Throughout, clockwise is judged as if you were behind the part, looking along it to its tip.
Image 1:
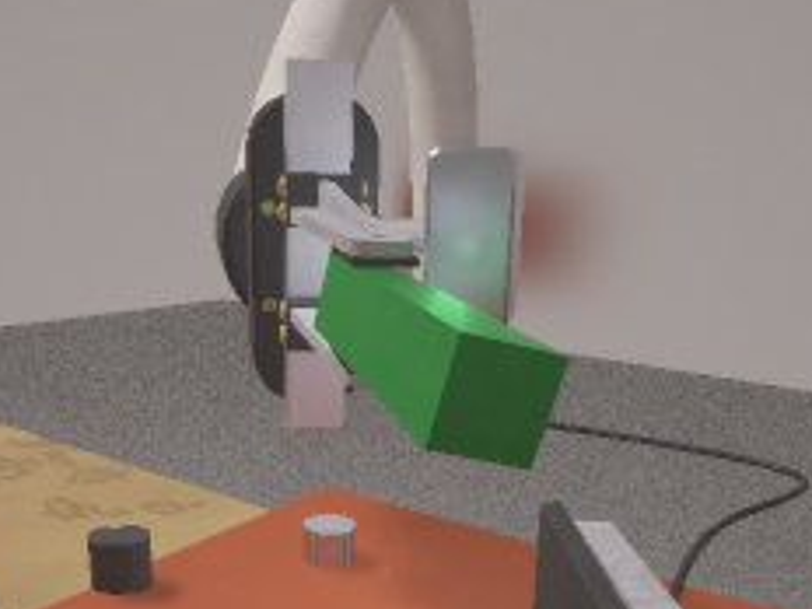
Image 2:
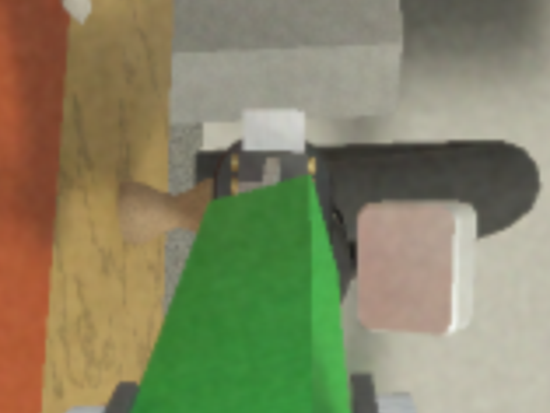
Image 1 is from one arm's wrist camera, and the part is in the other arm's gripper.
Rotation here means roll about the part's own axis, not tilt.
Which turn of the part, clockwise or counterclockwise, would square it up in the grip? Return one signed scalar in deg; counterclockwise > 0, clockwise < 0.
-13

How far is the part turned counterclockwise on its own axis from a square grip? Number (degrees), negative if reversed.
13

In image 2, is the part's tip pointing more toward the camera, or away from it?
away
